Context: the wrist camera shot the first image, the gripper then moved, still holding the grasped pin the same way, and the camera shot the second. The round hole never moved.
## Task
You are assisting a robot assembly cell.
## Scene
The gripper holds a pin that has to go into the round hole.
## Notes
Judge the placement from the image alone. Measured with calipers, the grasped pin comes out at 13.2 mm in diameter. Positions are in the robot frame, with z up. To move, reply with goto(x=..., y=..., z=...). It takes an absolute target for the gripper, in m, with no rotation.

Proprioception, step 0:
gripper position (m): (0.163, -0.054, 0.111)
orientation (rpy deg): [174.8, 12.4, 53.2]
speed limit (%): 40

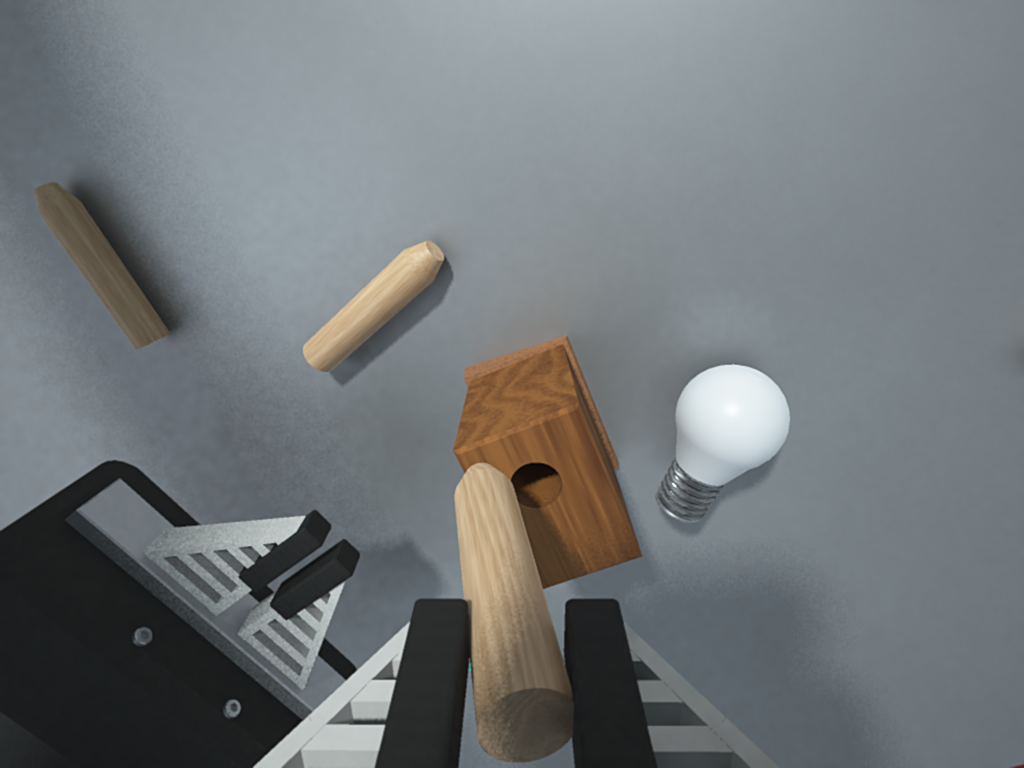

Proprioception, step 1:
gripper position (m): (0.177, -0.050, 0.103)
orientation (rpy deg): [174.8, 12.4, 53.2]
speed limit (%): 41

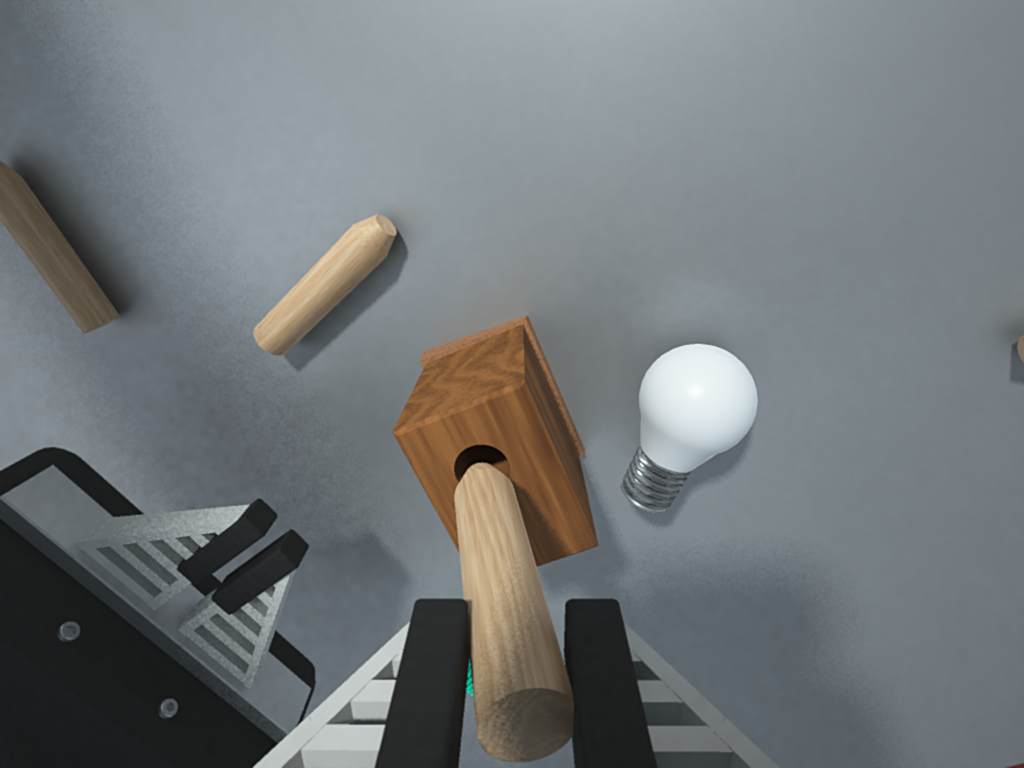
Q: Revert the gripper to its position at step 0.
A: goto(x=0.163, y=-0.054, z=0.111)
